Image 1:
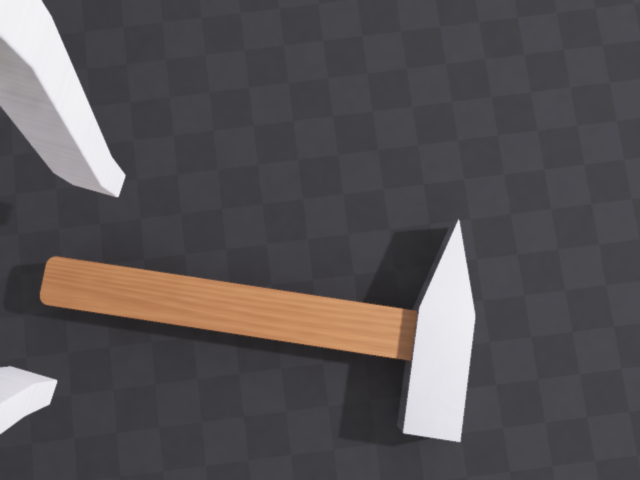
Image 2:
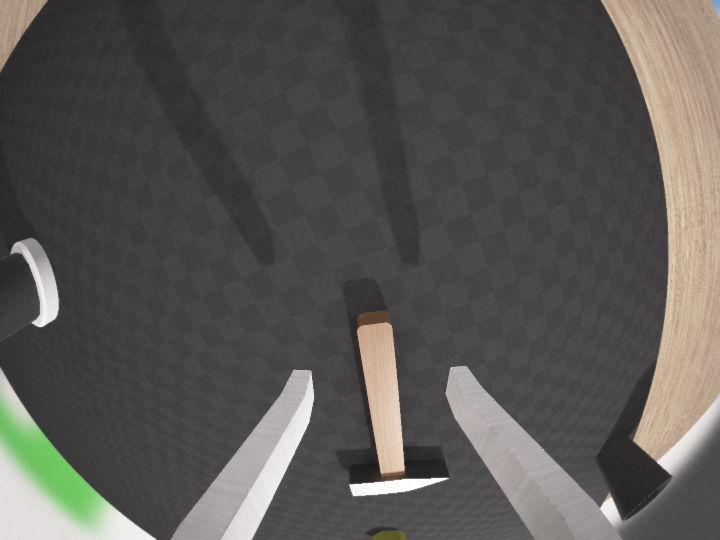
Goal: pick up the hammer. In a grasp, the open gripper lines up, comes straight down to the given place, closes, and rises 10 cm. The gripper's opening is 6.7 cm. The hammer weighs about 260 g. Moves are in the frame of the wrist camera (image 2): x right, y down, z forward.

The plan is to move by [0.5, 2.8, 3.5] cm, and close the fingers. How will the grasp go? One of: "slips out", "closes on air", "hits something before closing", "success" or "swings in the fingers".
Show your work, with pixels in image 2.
Open fingertips: [331, 404] and [436, 400]
Their height above the table: 1.9 cm
Way in: clear.
Between the pads: nothing. They close 0.2 cm short of it.
Answer: closes on air

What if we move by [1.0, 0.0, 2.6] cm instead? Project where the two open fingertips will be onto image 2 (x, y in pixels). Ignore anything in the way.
[337, 368] and [451, 364]

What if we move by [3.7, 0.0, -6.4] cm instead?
[409, 464] and [588, 426]

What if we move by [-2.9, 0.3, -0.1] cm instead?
[256, 386] and [389, 389]

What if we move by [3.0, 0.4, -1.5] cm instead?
[374, 405] and [511, 392]

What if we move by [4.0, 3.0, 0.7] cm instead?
[390, 428] and [503, 415]

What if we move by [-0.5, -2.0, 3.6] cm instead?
[313, 330] and [424, 329]
